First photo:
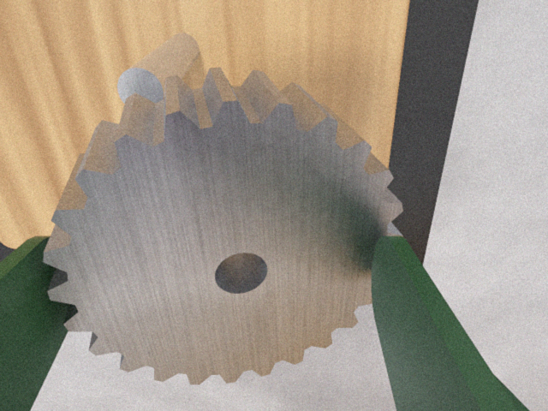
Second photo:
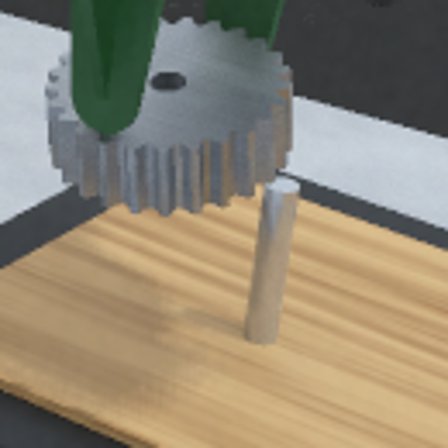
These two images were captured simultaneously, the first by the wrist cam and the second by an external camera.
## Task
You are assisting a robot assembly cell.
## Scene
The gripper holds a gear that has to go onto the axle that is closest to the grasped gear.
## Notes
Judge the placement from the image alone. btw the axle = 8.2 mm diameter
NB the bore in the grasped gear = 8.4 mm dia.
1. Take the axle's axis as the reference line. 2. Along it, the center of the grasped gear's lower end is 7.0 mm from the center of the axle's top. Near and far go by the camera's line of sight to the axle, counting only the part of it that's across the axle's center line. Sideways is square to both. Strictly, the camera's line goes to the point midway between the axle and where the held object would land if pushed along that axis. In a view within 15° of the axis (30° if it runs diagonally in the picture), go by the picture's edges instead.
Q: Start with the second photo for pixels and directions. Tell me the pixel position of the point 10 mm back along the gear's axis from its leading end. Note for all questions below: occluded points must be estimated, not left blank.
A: (168, 109)

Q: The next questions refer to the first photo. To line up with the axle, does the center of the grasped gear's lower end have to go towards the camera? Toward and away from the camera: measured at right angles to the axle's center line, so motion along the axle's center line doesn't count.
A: yes

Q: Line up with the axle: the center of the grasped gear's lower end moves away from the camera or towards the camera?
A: towards

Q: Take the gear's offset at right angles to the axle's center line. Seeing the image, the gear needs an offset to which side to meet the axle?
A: The left

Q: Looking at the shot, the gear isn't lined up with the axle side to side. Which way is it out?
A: Right

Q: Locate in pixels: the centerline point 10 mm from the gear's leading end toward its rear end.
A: (234, 245)

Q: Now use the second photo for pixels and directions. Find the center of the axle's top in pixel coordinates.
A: (282, 184)

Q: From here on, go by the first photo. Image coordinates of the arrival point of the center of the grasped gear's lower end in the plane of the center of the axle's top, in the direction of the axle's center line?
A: (230, 196)

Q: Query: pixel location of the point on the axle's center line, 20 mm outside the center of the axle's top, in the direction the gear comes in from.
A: (98, 132)

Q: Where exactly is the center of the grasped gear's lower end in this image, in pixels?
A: (227, 214)

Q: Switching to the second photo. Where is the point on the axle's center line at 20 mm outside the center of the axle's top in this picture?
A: (293, 105)

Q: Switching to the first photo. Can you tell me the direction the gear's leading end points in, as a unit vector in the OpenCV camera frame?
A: [-0.23, -0.52, 0.82]

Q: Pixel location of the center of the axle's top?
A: (140, 91)

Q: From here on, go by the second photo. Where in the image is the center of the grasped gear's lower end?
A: (170, 145)

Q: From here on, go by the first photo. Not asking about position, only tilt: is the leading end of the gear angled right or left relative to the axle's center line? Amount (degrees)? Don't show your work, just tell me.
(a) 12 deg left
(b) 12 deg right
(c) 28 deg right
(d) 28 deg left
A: a

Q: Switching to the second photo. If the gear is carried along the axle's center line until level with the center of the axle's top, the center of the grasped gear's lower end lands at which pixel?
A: (166, 172)

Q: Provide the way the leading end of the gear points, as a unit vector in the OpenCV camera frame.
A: [0.09, 0.81, 0.58]

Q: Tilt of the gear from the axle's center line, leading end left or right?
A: right

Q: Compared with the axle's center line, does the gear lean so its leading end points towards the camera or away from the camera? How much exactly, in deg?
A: 11 deg away

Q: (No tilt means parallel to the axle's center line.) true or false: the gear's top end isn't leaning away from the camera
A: true

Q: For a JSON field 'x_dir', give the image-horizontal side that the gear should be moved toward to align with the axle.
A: right

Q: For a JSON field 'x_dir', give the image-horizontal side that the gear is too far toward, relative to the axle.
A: left
